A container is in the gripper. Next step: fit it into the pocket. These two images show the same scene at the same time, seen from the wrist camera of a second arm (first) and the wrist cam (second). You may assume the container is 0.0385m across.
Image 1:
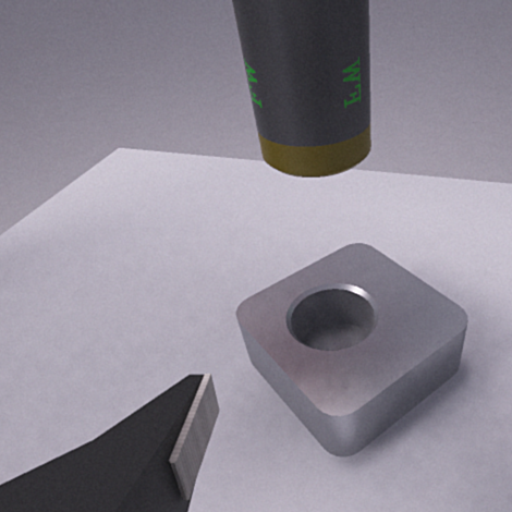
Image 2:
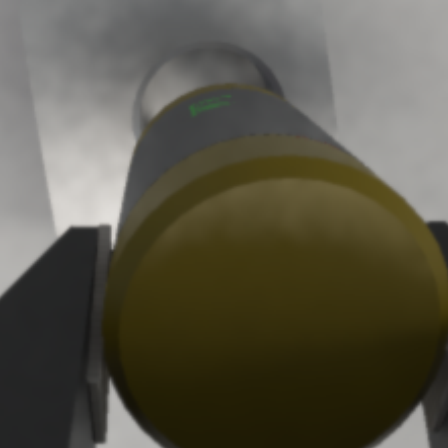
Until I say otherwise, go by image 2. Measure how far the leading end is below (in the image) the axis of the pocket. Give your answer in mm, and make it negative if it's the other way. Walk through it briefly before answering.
Leading end at (228, 181), pocket at (210, 119)
Gap along the axis ≈ 81.6 mm
Pushed straight in, it lands at (206, 121)
Its miss has a component of 2.1 px down in the image
Scale that way ≈ 3.46 px/mm
Offset = 2.1 / 3.46 = 0.6 mm
Final answer: 0.6
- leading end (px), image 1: (317, 153)
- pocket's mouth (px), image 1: (332, 314)
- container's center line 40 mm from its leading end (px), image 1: (304, 25)
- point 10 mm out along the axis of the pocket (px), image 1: (330, 299)
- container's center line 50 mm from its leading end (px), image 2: (255, 259)
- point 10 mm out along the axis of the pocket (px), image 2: (212, 124)
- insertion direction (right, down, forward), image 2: [0.00, -0.10, 1.00]
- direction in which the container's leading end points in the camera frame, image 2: [0.00, -0.10, 1.00]
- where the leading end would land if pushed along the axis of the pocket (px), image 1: (333, 312)
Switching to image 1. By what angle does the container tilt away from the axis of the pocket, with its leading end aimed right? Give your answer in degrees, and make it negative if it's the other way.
0
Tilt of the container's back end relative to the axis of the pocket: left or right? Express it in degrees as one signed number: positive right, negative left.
0
